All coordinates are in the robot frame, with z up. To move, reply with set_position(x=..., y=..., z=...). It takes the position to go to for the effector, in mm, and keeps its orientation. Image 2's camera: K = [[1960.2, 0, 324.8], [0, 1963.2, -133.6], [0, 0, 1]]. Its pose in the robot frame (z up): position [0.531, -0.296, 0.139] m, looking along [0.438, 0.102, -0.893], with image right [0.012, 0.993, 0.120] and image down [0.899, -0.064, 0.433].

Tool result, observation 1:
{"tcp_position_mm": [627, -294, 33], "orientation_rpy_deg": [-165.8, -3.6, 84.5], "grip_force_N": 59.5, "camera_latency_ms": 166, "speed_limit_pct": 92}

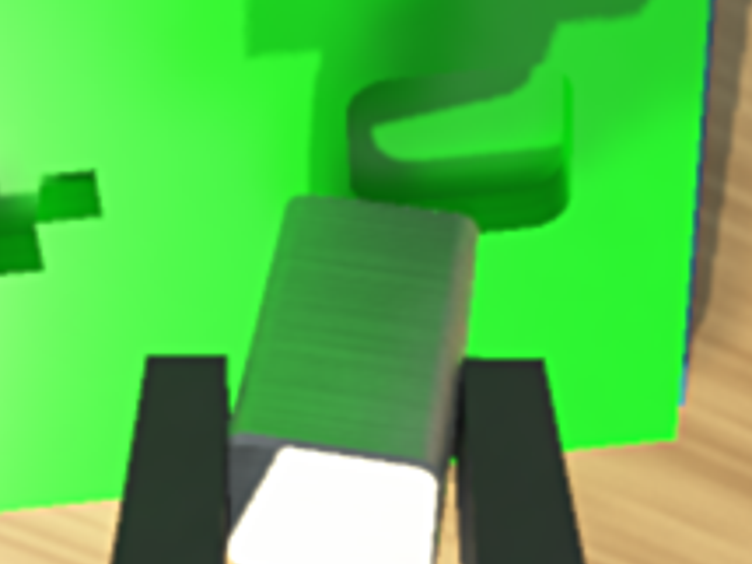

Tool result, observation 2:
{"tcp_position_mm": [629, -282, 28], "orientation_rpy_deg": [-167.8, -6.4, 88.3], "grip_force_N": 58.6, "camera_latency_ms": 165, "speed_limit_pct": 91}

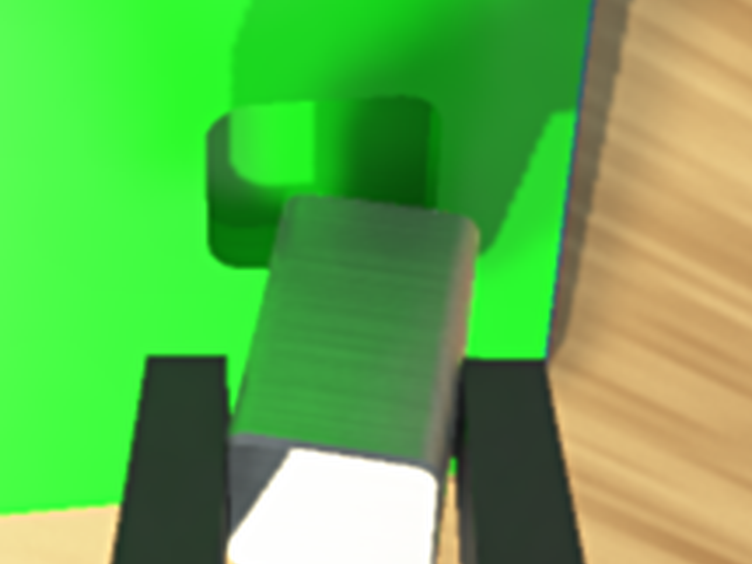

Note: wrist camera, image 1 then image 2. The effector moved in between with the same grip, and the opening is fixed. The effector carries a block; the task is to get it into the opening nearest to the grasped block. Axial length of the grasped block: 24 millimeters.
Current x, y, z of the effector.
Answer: [629, -282, 28]
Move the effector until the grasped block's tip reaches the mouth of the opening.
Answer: set_position(x=621, y=-286, z=27)
